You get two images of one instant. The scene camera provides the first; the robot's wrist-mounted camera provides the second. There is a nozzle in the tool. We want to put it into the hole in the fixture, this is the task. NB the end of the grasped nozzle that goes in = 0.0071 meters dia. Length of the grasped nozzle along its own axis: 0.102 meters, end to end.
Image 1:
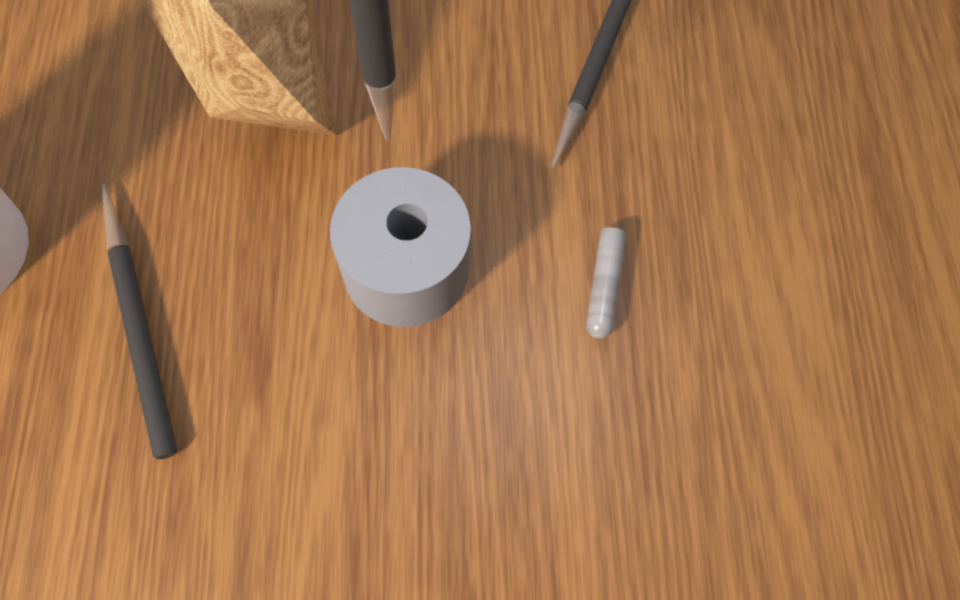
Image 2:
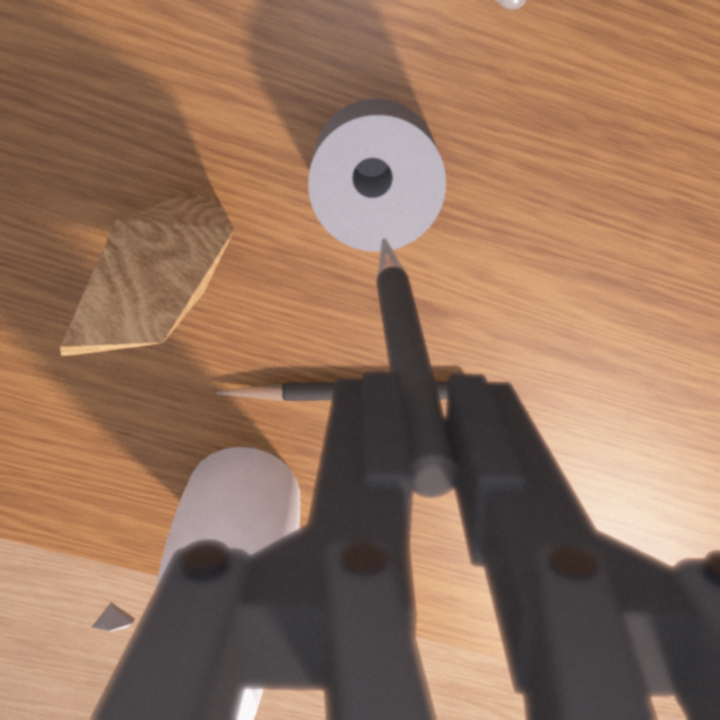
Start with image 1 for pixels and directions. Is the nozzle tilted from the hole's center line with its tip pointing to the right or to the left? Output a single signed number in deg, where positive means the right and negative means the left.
0

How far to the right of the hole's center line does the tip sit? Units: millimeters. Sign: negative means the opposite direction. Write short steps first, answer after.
Tip at x=387, y=138, hole at x=406, y=222
Gap along the axis ≈ 53.1 mm
Pushed straight in, it lands at x=401, y=230
Its miss has a component of 6.7 px to the left
Scale that way ≈ 3.2 px/mm
Offset = 6.7 / 3.2 = 2.1 mm
Final answer: -2.1

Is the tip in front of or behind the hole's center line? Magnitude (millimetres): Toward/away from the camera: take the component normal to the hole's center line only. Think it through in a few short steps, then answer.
Image 1: tip at x=387, y=138, hole at x=406, y=222
Image 2: tip at x=384, y=240, hole at x=372, y=178
Let g be the gap along the axis, d the offset away from image 1's camera, and s the offset to the right in image 1
s ≈ -2.1 mm
In image 1 it looks 21.4 mm out along the axis: 0.45 g + 0.89 d + 0.01 s = 21.4
In image 2 it looks 2.2 mm across the axis (right is positive): -0.97 d + 0.24 s = 2.2
Solving: g = 53.1 mm, d = -2.8 mm
Final answer: 2.8 mm in front

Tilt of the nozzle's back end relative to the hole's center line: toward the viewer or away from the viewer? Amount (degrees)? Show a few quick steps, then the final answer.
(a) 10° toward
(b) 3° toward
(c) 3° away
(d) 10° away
If it were straight, the nozzle would be seen about 33° from end-on
It's seen about 30° from end-on
Its back end leans 33 - 30 = 3° toward the viewer, so its tip points away from the viewer
Final answer: b

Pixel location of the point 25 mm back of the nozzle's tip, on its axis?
x=380, y=81

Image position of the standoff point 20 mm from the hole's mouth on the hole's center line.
x=402, y=191

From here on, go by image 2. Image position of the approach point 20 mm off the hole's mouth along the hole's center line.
x=373, y=195

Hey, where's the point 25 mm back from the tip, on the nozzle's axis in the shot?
x=391, y=276

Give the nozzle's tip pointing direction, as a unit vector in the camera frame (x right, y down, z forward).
[-0.04, -0.47, 0.88]

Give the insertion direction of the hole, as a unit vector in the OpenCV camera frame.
[0.00, -0.47, 0.89]

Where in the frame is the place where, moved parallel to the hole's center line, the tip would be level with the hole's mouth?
x=379, y=186

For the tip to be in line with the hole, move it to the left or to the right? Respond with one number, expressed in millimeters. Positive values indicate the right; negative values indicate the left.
-2.4

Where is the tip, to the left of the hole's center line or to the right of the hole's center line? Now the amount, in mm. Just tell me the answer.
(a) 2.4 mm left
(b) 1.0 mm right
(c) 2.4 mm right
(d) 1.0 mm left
c

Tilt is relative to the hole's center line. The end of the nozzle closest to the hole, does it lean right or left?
It leans left.

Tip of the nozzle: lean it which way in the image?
Right
